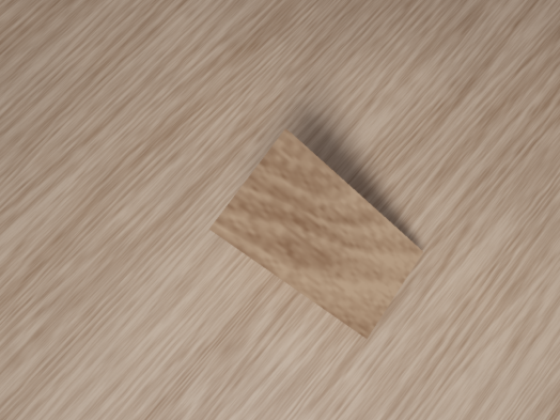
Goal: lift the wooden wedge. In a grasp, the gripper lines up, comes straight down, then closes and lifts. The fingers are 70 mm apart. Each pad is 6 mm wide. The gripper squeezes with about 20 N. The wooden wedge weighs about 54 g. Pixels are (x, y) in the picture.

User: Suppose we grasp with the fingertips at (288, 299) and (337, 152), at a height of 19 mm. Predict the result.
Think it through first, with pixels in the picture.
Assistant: Way in: clear.
The fingers overlap it by 14 mm from their tips.
Width at the pads: 52 mm
Once gripped, the pads press on it about 15° from head-on.
Weight: about 54 g
Center of mass: (308, 231), 3 mm horizontally from the middle of where it's gripped
The pads can hold that.
Answer: It's held firmly, and lifts cleanly.
